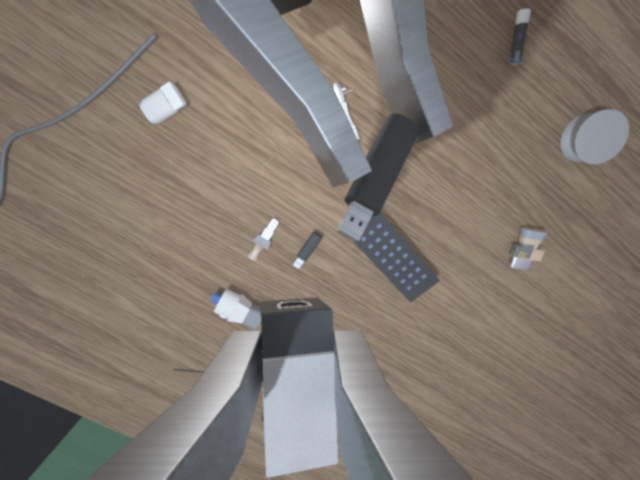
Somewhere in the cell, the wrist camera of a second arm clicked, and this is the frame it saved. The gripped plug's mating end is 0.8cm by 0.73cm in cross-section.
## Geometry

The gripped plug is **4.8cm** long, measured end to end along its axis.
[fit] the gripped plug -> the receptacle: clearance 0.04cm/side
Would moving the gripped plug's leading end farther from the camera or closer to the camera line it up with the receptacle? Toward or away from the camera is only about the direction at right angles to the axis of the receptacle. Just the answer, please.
closer
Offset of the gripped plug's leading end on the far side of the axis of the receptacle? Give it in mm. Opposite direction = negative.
+9
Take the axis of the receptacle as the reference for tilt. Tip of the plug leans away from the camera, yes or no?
No
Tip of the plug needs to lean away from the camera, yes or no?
Yes
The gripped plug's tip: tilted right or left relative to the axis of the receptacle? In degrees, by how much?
left, 29°
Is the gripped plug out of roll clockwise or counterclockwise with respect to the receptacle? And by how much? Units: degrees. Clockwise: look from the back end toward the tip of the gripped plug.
clockwise, 2°
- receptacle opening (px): (293, 304)
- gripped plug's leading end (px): (346, 236)
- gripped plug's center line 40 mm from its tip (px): (393, 143)
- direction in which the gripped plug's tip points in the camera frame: [-0.45, 0.88, -0.13]
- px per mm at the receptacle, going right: 3.0
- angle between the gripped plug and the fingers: 58°
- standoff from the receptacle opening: 22 mm
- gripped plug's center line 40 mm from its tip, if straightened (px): (342, 126)
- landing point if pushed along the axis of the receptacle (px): (348, 297)
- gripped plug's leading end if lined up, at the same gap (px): (291, 237)
